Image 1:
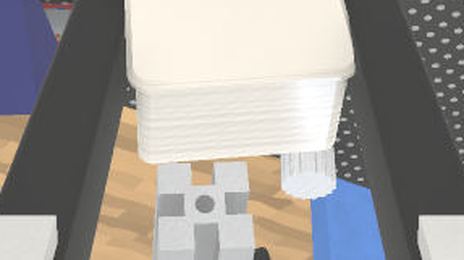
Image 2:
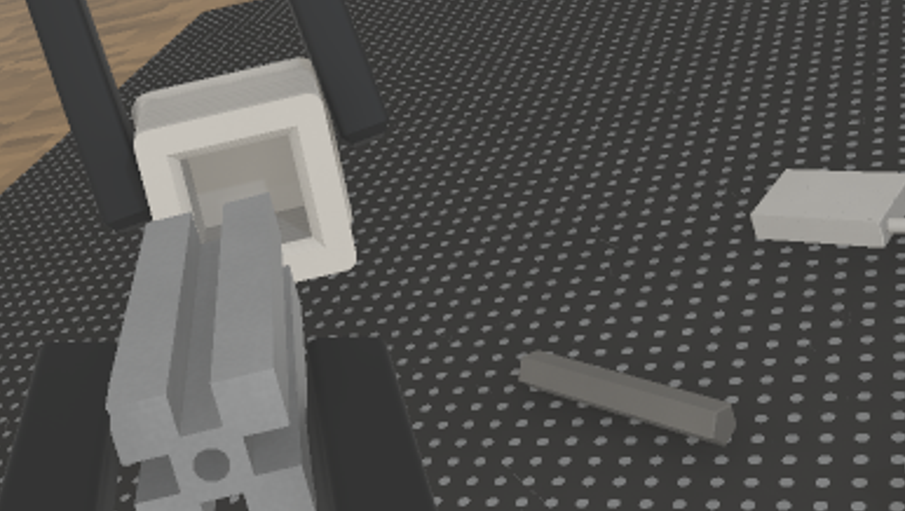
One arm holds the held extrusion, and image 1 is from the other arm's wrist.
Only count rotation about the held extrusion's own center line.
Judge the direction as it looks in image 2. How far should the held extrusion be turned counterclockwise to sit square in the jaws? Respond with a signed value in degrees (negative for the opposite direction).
-14.8

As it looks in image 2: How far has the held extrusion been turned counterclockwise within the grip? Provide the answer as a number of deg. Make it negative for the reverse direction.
14.8

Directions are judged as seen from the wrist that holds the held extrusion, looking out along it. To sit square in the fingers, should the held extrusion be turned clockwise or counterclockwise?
clockwise

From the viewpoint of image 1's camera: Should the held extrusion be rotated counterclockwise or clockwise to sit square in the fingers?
counterclockwise
